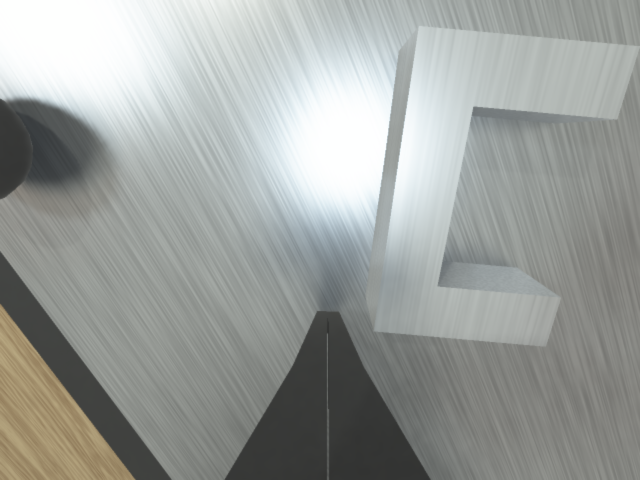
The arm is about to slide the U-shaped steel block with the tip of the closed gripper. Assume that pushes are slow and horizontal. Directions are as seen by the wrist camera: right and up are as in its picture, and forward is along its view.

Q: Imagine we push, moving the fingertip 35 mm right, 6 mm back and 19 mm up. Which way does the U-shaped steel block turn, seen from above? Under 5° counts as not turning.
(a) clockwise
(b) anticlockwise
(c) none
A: b
